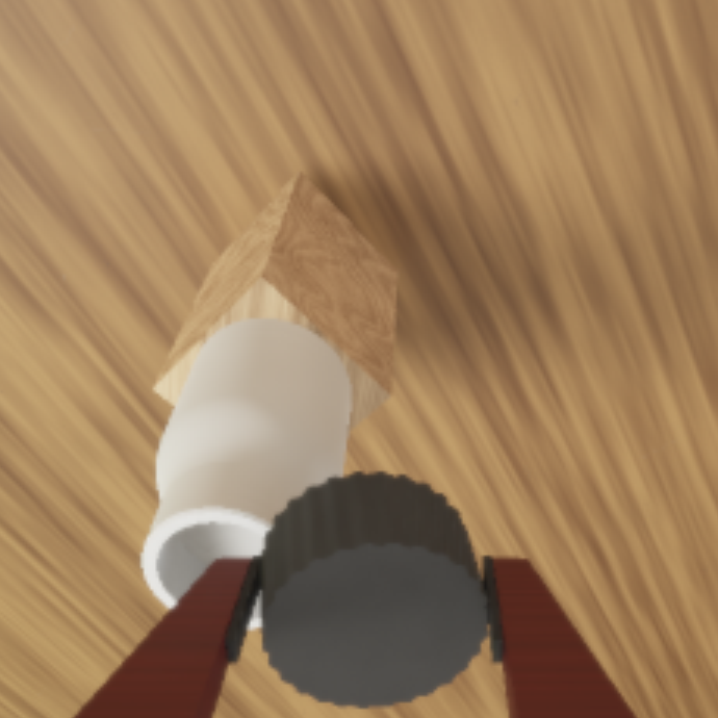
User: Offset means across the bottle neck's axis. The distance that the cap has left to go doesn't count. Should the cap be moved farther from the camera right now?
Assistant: Yes
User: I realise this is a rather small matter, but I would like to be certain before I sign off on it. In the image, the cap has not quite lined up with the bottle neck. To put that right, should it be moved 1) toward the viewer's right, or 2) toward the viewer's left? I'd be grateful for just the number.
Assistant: 2
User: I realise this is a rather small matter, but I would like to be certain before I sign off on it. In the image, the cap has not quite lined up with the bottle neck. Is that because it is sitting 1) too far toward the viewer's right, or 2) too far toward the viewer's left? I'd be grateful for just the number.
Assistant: 1
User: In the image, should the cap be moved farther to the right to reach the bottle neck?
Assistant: No
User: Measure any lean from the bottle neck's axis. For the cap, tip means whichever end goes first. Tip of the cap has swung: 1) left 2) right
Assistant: 1
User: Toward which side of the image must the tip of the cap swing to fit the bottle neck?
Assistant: Right
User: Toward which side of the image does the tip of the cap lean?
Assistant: Left
